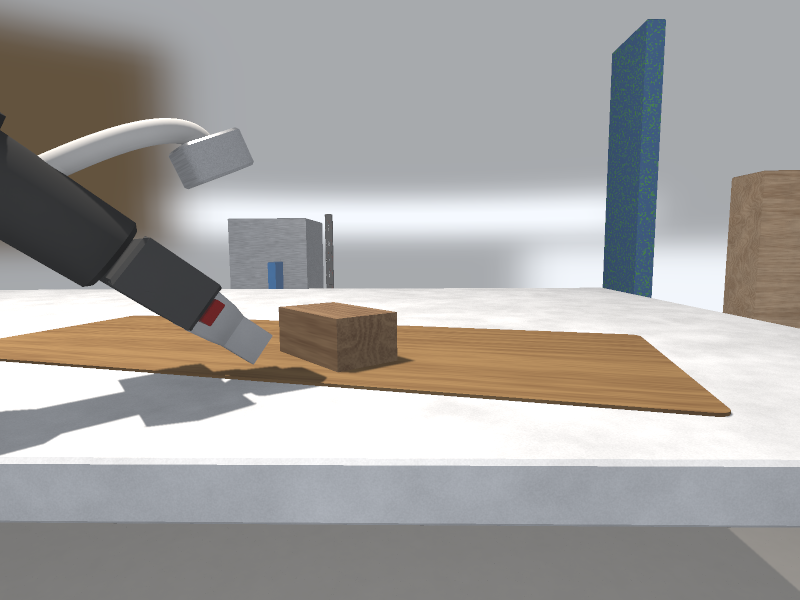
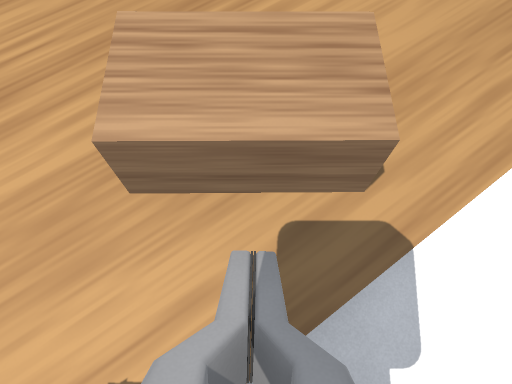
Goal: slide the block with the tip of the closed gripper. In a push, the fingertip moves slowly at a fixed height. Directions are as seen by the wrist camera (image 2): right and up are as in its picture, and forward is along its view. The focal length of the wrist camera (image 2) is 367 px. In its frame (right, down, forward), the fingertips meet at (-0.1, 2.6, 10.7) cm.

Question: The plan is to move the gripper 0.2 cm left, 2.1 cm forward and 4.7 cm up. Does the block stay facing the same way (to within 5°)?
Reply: Yes.

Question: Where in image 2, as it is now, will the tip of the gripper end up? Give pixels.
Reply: (246, 132)

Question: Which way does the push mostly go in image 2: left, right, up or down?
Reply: up

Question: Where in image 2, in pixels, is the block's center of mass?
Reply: (247, 106)

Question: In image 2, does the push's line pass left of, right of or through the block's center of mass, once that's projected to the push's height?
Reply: Through it
